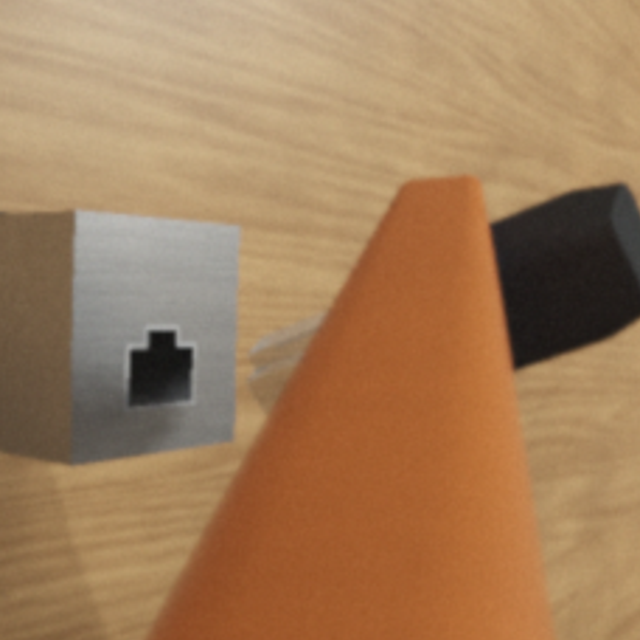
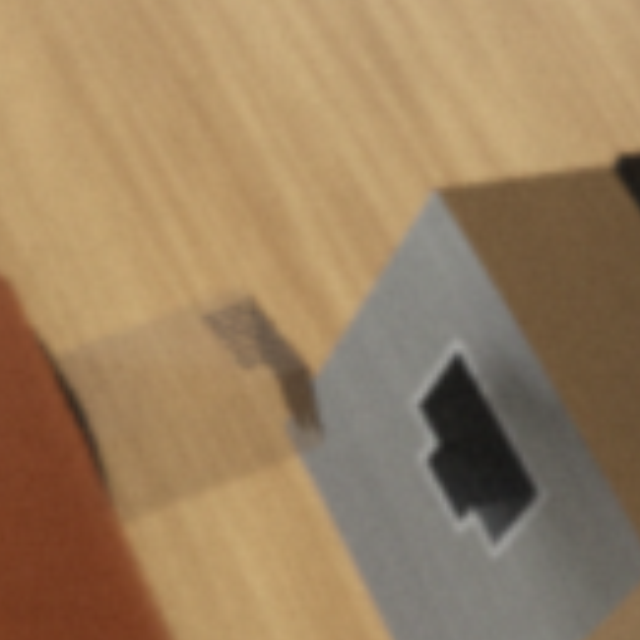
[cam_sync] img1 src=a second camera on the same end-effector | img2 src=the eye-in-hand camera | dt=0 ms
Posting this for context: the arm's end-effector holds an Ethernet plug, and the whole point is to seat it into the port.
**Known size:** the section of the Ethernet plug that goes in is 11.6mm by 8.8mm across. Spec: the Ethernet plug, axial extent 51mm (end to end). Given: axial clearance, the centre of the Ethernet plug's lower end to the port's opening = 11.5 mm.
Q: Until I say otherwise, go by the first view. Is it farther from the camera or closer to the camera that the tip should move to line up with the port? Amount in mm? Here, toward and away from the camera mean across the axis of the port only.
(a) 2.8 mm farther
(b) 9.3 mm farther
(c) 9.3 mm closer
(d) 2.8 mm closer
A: c
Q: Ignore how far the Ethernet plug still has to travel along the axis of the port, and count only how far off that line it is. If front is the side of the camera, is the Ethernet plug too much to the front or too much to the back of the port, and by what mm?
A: Too much to the back, 9.3 mm.
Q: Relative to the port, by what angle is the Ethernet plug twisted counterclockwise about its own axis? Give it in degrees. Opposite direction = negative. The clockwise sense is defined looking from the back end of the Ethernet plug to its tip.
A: 28.2
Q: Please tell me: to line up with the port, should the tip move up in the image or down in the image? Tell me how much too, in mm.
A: down, 0.6 mm
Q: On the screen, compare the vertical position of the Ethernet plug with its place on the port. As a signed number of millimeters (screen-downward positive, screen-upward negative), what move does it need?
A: +0.6 mm
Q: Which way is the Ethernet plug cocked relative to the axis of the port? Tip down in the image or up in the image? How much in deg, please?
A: down, 20.6°
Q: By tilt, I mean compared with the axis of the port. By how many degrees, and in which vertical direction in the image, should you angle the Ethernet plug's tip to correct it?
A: 20.6° up
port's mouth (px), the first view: (161, 375)
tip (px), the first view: (276, 381)
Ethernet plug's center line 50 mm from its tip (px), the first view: (634, 246)
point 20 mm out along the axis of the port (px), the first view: (286, 387)
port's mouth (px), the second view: (477, 448)
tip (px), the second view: (284, 362)
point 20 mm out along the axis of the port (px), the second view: (233, 505)
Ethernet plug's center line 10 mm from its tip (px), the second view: (149, 414)
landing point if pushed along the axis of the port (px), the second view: (418, 336)
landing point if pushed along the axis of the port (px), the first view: (208, 375)
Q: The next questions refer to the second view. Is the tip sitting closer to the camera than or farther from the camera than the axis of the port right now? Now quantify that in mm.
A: farther, 4.0 mm
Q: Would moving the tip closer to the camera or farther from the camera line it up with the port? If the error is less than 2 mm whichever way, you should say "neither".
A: closer
